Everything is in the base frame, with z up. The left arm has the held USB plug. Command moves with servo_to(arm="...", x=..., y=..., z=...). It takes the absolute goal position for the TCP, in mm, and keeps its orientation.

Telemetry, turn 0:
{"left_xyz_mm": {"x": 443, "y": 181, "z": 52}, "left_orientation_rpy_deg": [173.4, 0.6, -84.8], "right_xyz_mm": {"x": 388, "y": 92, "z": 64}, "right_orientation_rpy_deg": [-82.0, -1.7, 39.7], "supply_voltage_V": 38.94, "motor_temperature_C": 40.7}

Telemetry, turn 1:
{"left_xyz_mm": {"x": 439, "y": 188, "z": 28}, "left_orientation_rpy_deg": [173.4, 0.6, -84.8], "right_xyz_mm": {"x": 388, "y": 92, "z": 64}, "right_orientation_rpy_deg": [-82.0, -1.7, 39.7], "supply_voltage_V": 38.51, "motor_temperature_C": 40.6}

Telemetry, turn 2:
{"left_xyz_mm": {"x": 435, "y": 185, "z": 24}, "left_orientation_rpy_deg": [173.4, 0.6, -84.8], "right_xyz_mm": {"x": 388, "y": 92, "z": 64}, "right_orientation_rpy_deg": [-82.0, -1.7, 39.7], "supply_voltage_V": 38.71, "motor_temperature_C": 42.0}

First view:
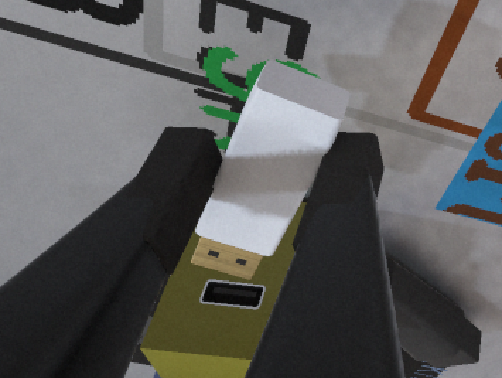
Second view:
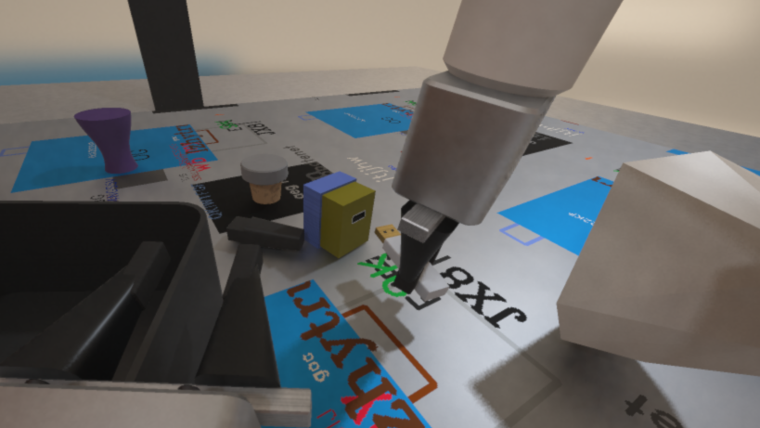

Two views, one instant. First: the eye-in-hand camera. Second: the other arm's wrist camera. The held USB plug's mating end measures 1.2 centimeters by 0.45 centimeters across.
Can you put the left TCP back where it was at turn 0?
servo_to(arm="left", x=443, y=181, z=52)
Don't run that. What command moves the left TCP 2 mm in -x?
servo_to(arm="left", x=433, y=185, z=24)
